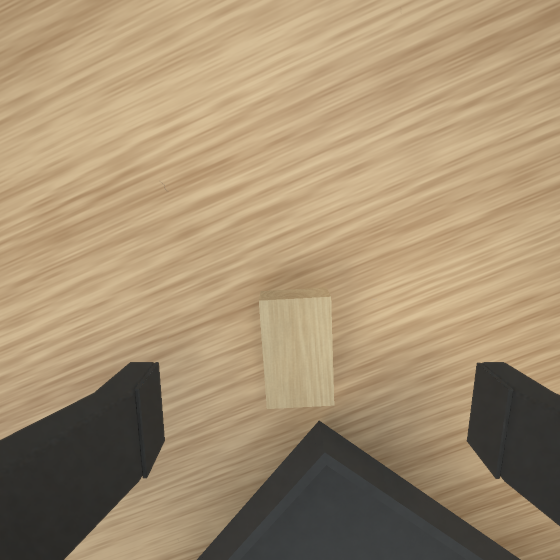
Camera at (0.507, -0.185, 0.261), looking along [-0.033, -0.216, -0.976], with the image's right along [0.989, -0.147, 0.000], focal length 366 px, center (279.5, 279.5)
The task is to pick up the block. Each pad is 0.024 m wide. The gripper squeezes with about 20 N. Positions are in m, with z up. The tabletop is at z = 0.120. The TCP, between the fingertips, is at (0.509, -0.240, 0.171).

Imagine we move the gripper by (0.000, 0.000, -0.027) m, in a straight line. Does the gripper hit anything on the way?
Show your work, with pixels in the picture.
Path of the gripper's tip: (316, 402) to (309, 359)
Height above the table: 0.051 m to 0.024 m
Nothing is in the way.
Answer: No

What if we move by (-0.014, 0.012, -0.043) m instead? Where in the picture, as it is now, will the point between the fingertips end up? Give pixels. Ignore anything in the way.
(265, 318)

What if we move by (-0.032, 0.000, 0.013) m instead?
(189, 450)

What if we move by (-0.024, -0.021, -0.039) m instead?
(251, 404)

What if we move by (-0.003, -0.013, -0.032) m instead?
(305, 386)
